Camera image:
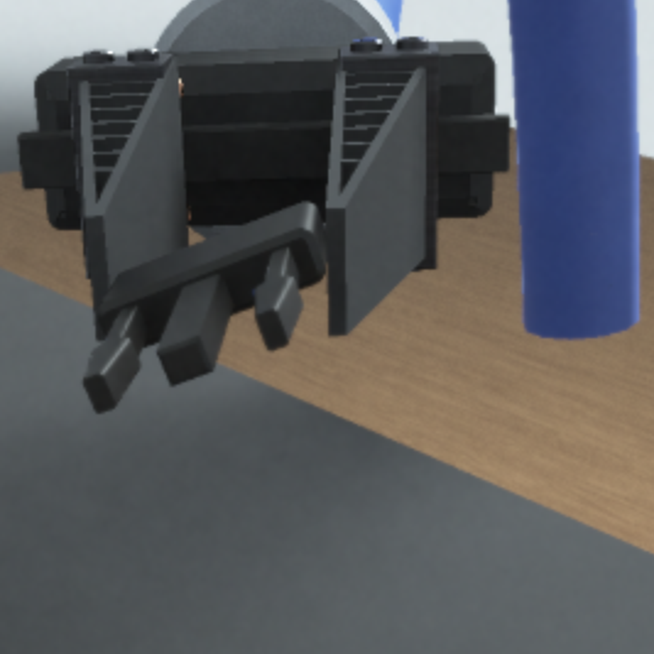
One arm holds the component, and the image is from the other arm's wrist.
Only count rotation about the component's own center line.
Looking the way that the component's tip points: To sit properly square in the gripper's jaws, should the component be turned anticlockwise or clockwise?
Anticlockwise
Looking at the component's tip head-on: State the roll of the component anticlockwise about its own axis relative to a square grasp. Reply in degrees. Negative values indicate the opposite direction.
+18.7
